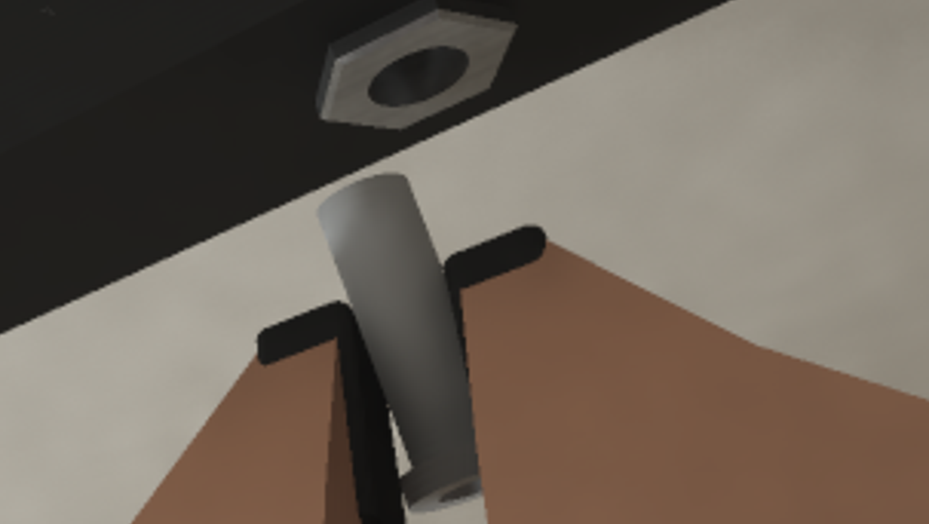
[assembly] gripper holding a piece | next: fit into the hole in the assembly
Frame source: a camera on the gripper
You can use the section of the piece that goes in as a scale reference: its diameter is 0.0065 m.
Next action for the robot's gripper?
Swing the piece's tail end 3° left and 4° closer to the camera, pivoting on its tip. Move the piece 6.1 mm right. Then guide it straight in.
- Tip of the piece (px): [362, 197]
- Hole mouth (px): [418, 77]
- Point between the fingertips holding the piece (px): [411, 315]
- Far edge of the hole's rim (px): [424, 100]
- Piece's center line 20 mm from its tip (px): [467, 471]
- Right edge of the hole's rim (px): [468, 58]
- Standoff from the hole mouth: 6.9 mm
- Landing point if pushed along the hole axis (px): [333, 109]
